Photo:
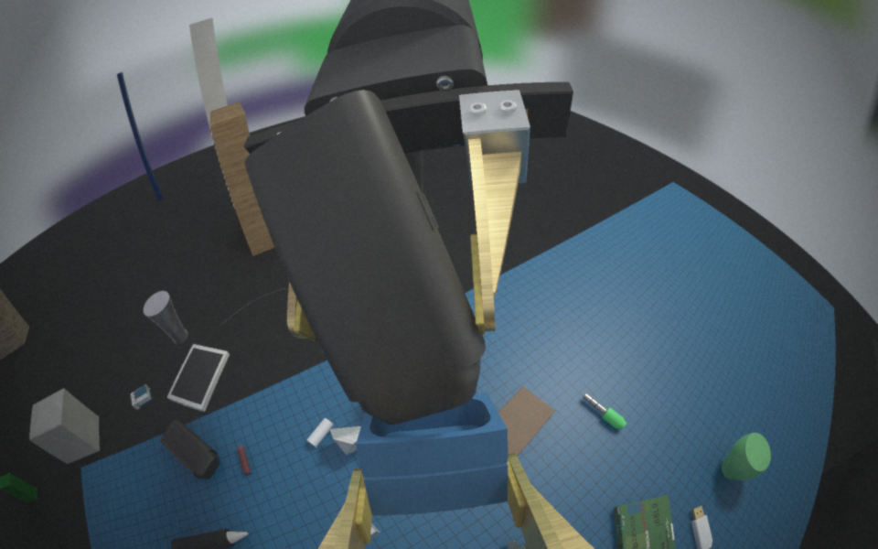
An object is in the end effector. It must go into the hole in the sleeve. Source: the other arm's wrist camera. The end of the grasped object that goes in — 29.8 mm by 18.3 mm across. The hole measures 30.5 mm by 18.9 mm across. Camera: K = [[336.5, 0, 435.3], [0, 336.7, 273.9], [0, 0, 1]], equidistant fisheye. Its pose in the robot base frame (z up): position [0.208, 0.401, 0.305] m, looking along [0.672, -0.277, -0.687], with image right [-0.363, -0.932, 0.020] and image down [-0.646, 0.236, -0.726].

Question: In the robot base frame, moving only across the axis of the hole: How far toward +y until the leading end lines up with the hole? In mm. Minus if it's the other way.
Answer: 0

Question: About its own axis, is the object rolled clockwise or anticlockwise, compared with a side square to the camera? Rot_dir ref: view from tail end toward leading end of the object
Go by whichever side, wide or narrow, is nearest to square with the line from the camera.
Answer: clockwise

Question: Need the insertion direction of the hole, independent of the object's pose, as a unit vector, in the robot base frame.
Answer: [-0.64, 0.14, -0.75]

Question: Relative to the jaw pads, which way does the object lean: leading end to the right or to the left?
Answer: right

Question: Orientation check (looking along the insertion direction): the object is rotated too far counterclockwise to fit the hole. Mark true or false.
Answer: False

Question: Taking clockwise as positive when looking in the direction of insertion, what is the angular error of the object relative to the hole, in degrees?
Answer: 12°

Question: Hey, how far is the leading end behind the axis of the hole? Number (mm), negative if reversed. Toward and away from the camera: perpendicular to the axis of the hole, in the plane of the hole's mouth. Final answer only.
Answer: -4

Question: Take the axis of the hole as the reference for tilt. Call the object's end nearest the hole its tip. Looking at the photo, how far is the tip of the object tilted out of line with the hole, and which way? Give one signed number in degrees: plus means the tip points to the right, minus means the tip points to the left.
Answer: 19°

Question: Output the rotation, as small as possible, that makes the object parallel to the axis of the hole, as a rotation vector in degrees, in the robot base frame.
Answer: [14, -1, -12]

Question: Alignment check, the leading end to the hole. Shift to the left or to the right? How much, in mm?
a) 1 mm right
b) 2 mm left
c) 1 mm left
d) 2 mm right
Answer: c

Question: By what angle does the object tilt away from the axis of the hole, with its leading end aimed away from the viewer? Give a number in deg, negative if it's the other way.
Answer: +3

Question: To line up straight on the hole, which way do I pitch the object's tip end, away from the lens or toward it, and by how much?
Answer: Toward the lens, 3°

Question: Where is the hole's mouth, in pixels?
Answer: (429, 416)

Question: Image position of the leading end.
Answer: (430, 400)

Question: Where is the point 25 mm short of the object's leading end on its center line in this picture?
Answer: (385, 308)

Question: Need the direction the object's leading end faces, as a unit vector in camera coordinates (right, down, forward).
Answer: [0.40, 0.91, 0.12]

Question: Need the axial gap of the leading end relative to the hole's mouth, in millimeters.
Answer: 6

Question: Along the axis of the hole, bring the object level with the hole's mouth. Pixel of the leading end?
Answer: (432, 422)
